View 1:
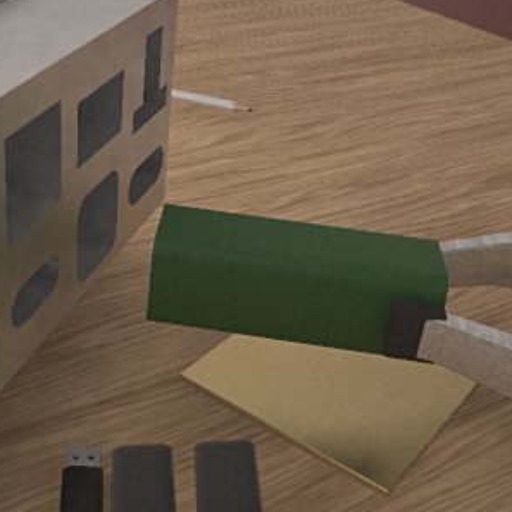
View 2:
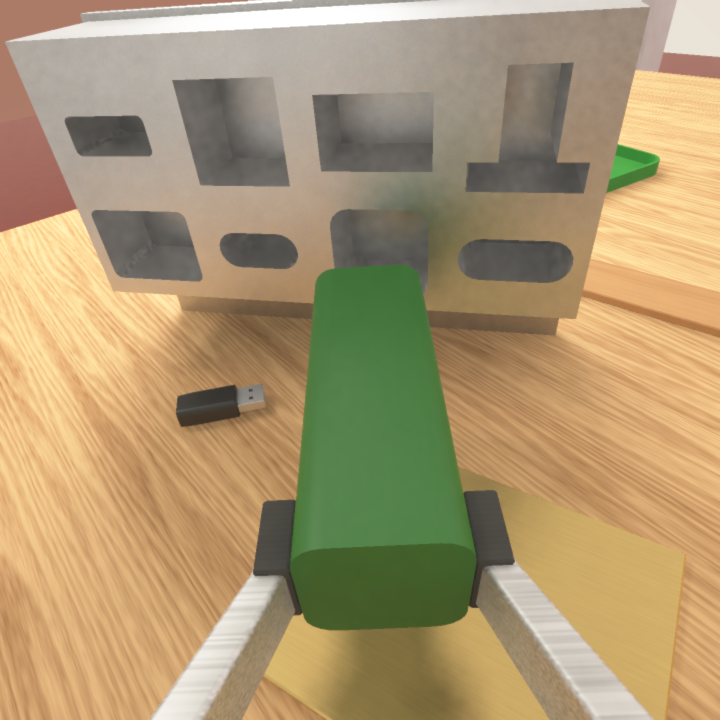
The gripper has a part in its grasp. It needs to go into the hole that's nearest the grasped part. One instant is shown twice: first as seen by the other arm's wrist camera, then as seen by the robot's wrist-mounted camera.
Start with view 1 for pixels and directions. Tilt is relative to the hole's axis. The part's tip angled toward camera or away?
toward
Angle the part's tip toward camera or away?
away
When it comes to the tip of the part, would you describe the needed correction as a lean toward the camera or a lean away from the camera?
Away
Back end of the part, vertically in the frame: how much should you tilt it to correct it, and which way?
5.9°, down
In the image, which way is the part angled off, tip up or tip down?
Tip down
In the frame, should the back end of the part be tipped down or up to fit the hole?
down
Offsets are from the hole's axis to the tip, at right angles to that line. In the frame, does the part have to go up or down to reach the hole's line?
It has to go up in the frame.
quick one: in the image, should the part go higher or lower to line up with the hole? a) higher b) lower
a
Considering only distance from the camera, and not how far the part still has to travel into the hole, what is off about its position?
It is too far from the camera
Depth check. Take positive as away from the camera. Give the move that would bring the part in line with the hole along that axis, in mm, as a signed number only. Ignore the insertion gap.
-5
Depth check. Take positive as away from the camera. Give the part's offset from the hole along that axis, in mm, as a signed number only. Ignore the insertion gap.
+5
